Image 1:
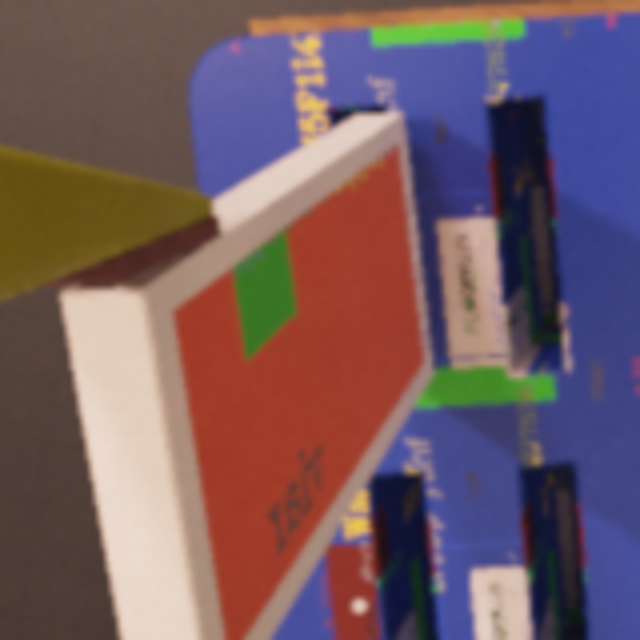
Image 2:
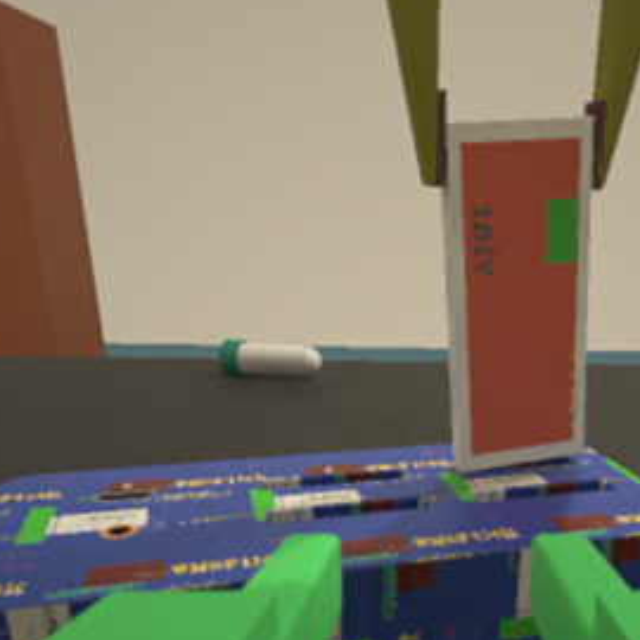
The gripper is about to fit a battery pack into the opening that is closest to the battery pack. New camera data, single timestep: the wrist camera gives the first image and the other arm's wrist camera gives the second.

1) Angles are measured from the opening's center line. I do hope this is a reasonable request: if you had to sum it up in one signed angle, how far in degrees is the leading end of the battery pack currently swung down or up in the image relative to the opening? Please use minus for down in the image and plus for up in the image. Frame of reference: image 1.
+4°
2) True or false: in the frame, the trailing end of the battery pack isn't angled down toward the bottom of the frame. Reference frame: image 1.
False
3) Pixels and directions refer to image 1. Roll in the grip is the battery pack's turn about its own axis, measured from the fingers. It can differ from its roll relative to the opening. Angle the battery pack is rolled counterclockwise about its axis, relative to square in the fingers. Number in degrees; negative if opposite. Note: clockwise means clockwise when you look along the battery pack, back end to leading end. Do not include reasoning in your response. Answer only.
0
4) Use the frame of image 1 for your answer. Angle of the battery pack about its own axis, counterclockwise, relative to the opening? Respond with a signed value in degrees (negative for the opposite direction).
0
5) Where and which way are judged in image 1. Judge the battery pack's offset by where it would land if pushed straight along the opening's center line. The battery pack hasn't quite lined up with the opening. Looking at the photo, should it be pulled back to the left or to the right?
It should be pulled back to the left.
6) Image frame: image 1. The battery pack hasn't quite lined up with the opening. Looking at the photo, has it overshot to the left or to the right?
It has overshot to the right.
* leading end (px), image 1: (396, 247)
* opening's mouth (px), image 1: (371, 247)
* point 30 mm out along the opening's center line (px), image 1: (314, 285)
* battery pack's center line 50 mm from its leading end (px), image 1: (299, 350)
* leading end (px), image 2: (519, 459)
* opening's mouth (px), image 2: (512, 463)
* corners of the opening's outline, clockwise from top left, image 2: (444, 464), (566, 454), (578, 462), (453, 473)
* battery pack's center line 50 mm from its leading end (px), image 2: (517, 298)
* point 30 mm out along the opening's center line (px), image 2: (518, 372)
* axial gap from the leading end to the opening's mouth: 0.0030 m
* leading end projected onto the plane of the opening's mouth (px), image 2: (518, 468)
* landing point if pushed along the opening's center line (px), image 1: (400, 244)
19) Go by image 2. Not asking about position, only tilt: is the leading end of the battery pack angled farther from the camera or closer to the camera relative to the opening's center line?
farther
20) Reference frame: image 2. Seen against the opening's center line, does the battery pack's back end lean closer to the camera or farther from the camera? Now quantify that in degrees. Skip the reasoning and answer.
closer, 2°
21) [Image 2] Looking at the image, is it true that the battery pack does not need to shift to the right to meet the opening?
Yes
